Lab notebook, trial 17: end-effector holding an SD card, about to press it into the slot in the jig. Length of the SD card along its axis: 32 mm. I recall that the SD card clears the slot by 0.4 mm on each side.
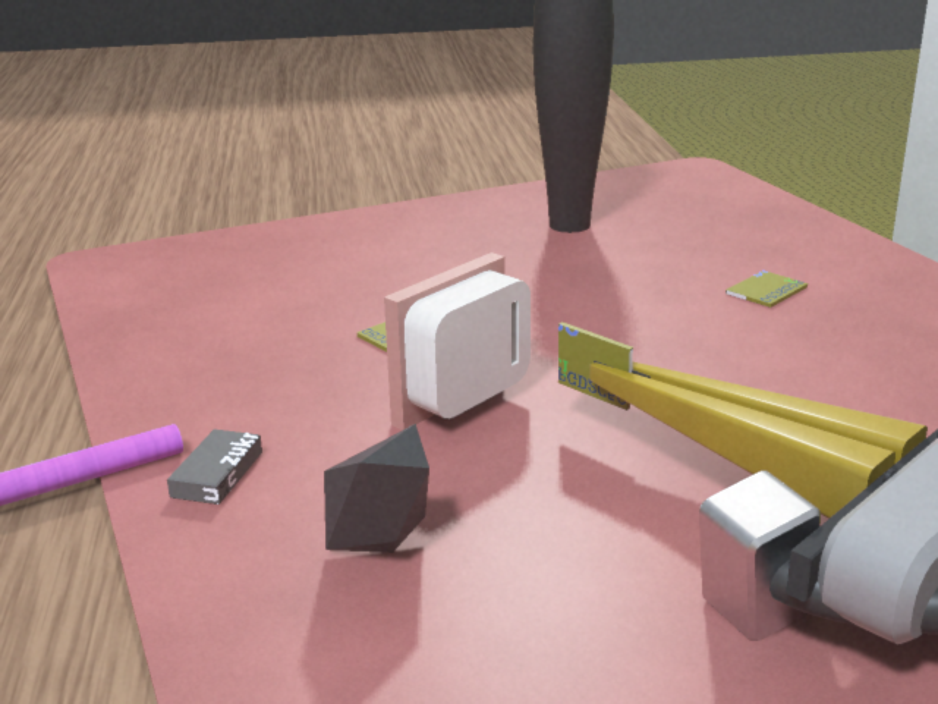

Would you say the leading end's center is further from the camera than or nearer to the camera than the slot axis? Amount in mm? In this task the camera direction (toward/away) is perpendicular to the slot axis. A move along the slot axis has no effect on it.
0.1 mm nearer

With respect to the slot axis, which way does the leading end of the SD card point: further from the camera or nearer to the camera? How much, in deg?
1 deg further

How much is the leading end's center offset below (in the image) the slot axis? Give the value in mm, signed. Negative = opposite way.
1.0

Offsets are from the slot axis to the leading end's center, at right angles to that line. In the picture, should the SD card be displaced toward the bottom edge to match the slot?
No

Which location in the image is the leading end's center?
[559, 352]

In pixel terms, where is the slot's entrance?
[515, 333]

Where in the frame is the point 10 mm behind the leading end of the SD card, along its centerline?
[581, 360]

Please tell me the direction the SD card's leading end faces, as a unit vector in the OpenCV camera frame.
[-0.72, -0.29, 0.64]

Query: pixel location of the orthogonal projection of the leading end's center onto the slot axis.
[561, 350]

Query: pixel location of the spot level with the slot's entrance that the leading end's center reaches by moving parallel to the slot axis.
[513, 335]

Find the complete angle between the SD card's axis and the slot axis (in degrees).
1
